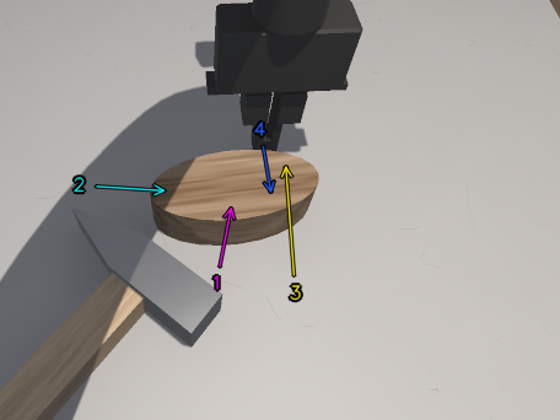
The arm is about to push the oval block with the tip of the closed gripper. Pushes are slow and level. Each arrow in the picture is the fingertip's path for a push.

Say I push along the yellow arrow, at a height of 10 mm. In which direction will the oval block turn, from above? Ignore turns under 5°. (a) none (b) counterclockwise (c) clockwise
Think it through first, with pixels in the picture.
The push goes from (294, 275) to (285, 167).
In the picture, it goes mostly up.
The center of mass is at (233, 197). Projected to the push's height, it's at (232, 203).
The push's line passes right of the center of mass.
Pushing up, right of the center of mass, turns it counterclockwise.
Answer: b
